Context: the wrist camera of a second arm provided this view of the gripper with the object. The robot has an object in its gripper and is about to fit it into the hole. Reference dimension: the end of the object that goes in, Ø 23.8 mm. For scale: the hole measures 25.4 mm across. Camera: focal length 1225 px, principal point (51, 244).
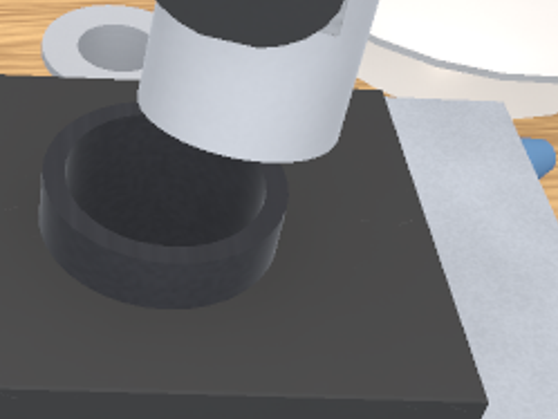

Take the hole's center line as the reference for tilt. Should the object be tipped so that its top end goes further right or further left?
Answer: left

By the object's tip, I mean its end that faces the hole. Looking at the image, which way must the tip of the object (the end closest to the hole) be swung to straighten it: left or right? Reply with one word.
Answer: right

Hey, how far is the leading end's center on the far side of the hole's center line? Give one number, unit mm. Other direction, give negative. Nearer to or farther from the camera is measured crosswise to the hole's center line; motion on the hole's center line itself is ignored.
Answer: -1

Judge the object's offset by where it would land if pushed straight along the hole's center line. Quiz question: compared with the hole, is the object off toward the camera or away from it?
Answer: Toward it

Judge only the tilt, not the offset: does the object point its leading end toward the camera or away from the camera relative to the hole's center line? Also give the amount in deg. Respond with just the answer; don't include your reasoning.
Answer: 12° toward

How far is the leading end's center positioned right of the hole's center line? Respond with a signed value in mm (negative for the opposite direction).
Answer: 7

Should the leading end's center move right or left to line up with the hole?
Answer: left

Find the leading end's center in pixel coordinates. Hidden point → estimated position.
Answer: (237, 112)

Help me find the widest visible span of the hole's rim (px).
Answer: 202

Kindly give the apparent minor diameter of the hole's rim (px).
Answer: 130

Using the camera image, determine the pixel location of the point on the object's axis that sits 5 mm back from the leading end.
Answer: (247, 73)

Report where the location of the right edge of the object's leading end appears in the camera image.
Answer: (338, 133)

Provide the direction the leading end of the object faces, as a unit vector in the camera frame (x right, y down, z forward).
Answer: [-0.14, 0.84, 0.53]

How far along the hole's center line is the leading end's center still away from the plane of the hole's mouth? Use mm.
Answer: 13 mm

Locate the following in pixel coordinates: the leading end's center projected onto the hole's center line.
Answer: (178, 96)
